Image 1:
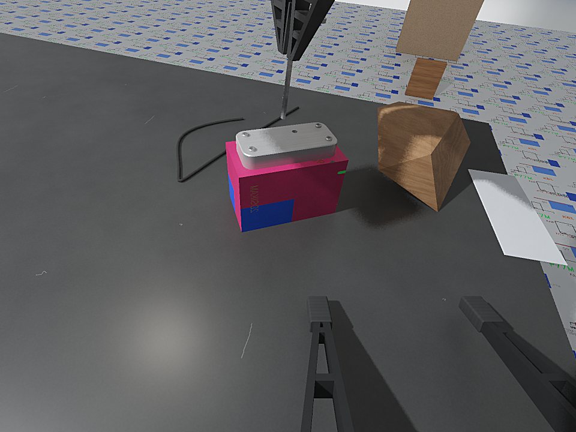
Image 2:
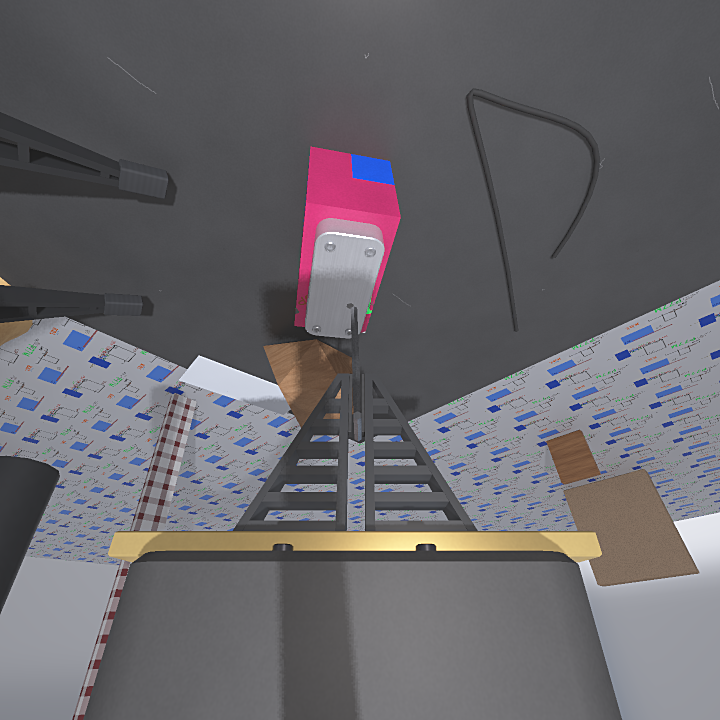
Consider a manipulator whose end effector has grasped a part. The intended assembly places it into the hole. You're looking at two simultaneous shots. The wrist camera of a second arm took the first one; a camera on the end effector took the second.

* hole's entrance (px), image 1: (294, 131)

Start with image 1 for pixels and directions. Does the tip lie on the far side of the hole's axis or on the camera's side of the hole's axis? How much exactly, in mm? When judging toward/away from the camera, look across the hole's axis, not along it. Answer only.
3 mm to the camera's side

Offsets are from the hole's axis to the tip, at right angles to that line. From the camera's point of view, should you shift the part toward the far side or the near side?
The far side
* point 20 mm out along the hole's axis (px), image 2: (351, 341)
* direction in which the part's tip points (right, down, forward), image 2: [-0.04, -0.82, 0.57]
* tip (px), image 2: (353, 308)
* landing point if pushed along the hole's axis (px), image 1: (281, 133)
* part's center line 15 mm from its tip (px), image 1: (286, 91)
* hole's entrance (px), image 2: (350, 306)

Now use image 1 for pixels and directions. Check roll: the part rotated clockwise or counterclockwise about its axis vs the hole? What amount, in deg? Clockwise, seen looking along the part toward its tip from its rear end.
Hard to tell from this view: probably between 3° counterclockwise and 44° counterclockwise. I'd look again from closer, or from another side.
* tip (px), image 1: (282, 118)
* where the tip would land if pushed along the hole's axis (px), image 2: (353, 292)

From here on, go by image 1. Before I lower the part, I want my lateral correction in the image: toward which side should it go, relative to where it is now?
The right.

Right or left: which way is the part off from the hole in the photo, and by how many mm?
Left, 7 mm

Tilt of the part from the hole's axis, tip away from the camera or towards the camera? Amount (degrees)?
1° towards
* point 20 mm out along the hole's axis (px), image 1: (298, 98)
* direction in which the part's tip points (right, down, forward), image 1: [-0.11, 0.71, 0.69]
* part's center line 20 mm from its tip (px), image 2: (355, 349)
